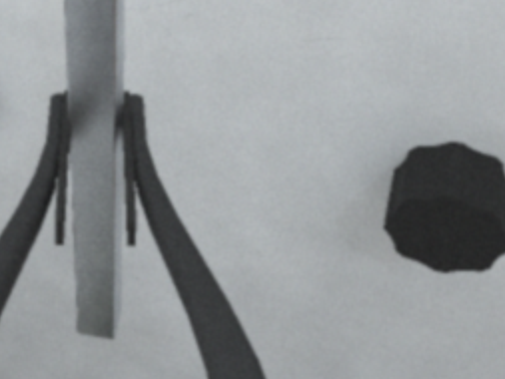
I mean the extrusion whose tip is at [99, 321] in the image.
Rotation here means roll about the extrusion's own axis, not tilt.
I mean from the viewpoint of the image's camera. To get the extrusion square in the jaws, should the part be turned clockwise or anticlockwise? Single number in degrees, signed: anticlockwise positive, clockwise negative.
11

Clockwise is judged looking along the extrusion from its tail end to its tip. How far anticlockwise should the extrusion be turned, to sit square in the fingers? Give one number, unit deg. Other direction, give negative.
11
